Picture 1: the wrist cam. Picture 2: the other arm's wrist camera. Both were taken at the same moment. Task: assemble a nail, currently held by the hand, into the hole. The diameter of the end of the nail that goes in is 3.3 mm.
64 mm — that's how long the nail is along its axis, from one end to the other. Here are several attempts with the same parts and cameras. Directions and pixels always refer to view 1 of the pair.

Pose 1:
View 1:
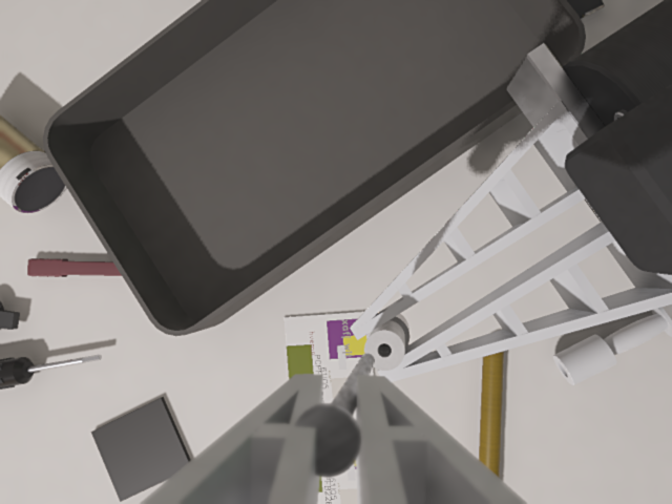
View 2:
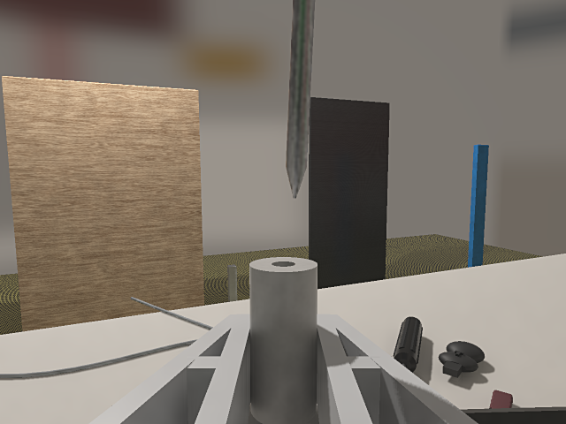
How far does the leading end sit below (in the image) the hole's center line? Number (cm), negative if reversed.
0.00

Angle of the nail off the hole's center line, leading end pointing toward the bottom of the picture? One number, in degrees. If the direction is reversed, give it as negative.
3

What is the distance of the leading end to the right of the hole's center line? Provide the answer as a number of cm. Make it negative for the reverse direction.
-0.33

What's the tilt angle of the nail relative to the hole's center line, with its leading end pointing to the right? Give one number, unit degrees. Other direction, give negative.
0

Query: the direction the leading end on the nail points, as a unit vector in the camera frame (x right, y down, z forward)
[0.14, 0.09, 0.99]

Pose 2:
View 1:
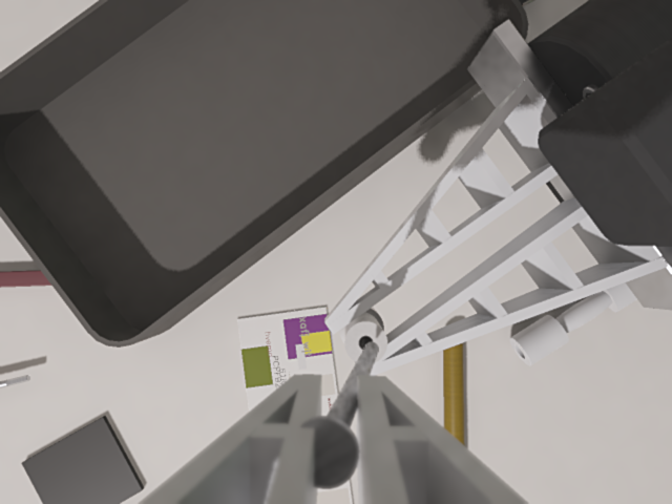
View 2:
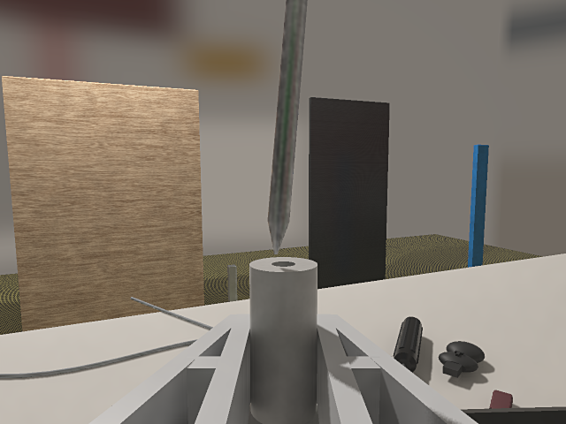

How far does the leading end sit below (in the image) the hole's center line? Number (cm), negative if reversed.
0.02

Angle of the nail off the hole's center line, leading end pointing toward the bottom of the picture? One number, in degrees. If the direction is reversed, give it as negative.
0

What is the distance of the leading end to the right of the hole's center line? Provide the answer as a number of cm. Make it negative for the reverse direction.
0.17

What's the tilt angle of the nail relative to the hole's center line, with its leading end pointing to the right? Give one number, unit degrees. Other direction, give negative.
9

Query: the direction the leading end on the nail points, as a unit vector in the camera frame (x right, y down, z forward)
[0.16, 0.02, 0.99]

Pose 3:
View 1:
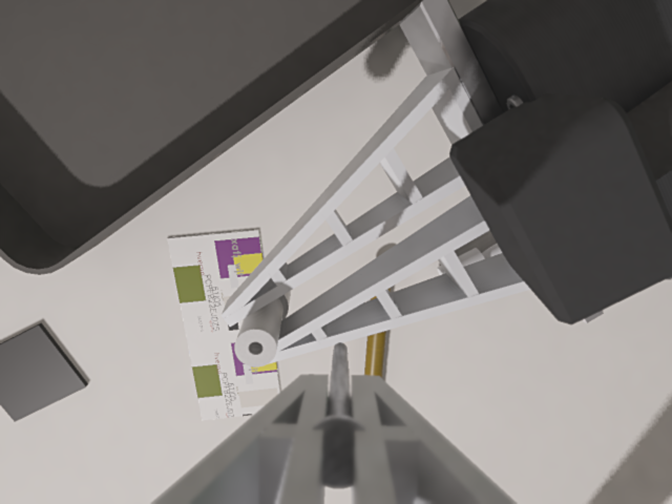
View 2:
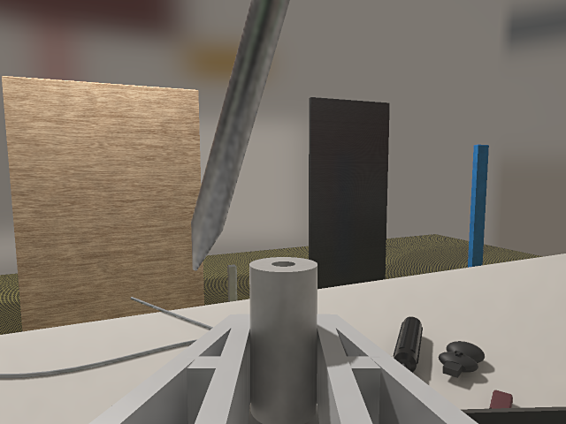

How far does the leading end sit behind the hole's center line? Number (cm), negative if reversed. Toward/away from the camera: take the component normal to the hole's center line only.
-0.43

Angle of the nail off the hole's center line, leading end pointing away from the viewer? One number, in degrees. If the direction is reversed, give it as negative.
19

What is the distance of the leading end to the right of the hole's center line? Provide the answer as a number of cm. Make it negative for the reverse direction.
2.07

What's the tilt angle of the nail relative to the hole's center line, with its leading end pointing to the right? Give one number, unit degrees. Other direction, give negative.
5

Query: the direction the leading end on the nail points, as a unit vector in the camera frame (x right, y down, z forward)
[0.01, 0.03, 1.00]
